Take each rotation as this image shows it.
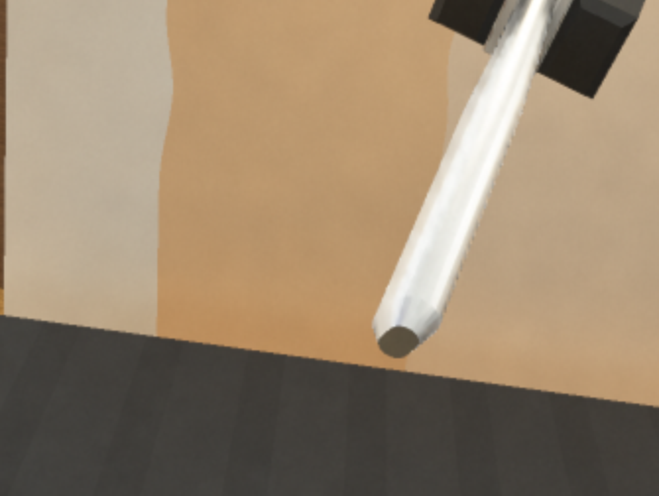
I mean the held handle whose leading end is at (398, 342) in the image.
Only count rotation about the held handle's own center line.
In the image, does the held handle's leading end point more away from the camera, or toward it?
toward
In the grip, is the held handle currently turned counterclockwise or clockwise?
clockwise
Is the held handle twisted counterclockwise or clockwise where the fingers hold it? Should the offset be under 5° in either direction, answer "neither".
clockwise
